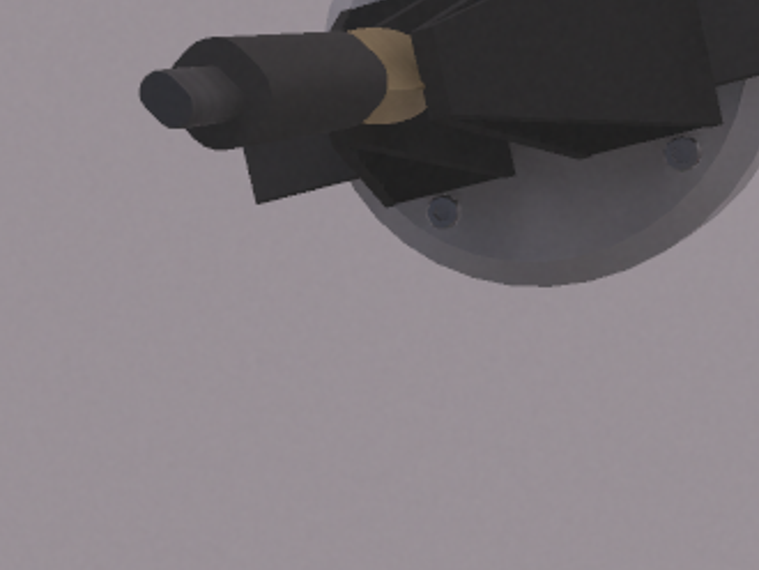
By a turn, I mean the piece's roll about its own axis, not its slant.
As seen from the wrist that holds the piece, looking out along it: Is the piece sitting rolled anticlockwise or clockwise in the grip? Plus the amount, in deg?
Clockwise, 31.9 degrees
